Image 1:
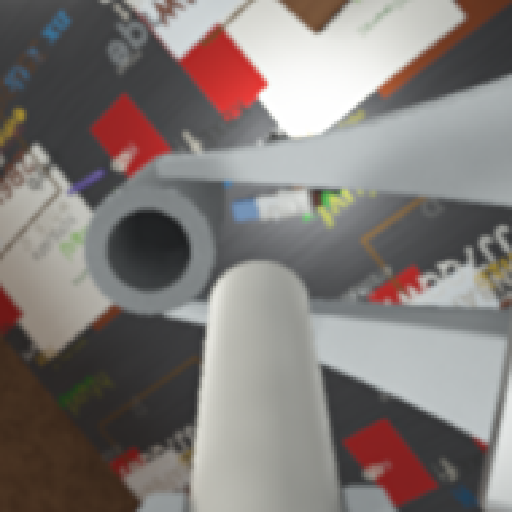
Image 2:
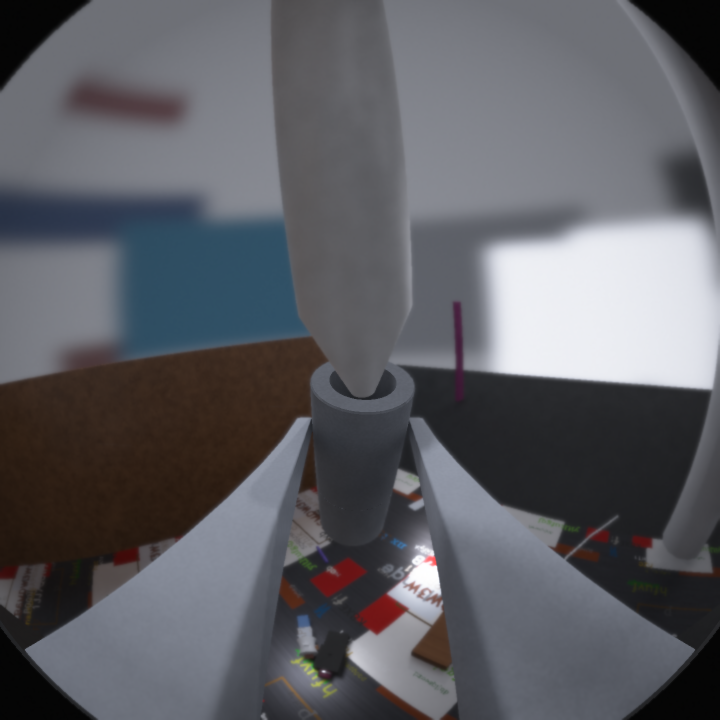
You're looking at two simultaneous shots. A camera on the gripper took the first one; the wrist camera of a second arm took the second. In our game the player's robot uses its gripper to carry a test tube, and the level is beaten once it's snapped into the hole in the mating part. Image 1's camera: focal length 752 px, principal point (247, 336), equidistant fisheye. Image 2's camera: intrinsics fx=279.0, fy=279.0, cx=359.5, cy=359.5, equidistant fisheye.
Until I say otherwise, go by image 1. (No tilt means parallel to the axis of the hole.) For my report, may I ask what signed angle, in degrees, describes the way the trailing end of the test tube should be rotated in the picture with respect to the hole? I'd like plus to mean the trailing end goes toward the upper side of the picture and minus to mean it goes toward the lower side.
+8.0°
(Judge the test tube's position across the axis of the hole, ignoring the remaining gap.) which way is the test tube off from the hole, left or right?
right
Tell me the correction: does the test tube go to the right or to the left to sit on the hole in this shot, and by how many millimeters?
To the left, 22.5 millimeters
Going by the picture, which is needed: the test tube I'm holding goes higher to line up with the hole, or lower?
higher
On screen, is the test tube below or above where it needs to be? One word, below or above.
below
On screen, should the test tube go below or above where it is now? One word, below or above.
above
